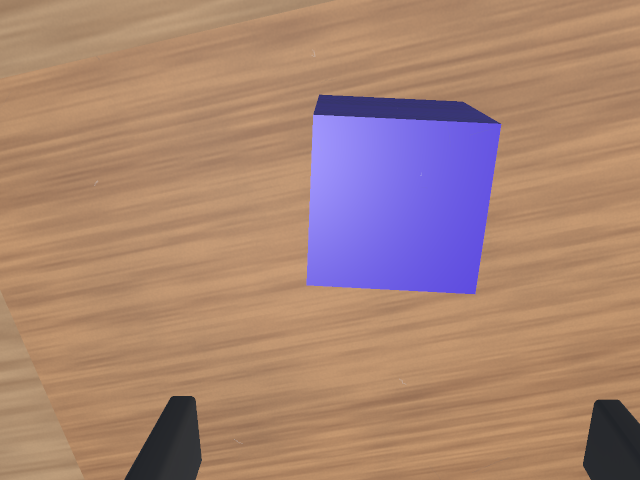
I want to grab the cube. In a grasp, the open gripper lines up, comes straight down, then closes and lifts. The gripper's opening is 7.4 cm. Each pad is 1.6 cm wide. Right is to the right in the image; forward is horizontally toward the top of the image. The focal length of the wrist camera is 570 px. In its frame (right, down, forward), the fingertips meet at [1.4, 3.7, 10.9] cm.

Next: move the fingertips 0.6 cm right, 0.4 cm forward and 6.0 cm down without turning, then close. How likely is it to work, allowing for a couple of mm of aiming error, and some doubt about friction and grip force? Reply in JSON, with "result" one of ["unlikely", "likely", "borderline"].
{"result": "borderline"}

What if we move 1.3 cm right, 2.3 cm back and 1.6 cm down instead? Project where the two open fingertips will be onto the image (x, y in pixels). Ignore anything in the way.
[276, 467] and [598, 471]

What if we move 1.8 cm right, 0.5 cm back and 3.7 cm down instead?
[304, 353] and [598, 355]
